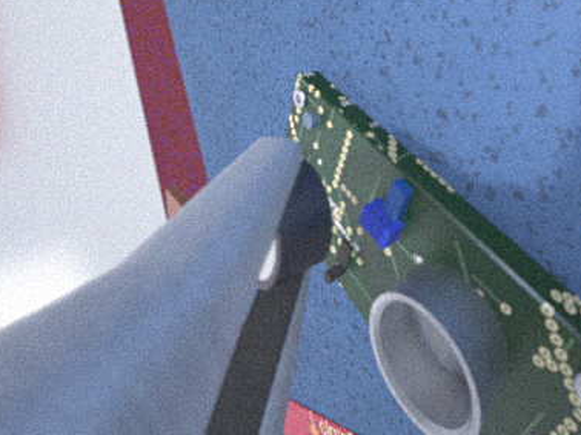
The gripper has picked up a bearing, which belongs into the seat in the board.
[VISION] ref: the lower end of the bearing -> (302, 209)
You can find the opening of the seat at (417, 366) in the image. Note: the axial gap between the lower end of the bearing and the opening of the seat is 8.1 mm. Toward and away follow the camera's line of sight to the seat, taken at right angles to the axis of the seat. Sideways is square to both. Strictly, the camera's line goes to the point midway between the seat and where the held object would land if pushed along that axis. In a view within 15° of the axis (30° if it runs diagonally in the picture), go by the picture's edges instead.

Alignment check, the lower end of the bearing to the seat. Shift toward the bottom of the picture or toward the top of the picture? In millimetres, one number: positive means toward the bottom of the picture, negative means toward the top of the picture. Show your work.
Leading end at (302, 209), seat at (417, 366)
Gap along the axis ≈ 8.1 mm
Pushed straight in, it lands at (334, 194)
Its miss has a component of 187.2 px toward the top of the picture
Scale that way ≈ 5.37 px/mm
Offset = 187.2 / 5.37 = 34.9 mm
So: 34.9
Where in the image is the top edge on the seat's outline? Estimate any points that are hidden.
(385, 306)
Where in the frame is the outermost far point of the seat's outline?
(389, 376)
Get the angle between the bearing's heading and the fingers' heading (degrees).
47
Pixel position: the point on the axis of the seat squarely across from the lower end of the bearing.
(387, 403)
